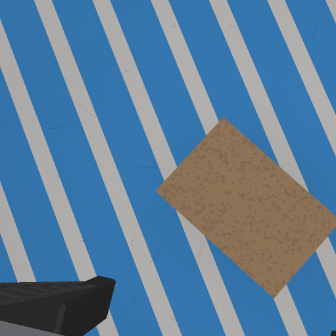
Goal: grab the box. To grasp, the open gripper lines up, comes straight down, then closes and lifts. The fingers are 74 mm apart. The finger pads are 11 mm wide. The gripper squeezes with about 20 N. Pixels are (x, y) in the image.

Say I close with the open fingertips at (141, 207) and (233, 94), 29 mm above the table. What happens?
A finger catches its edge, and pushes it aside.
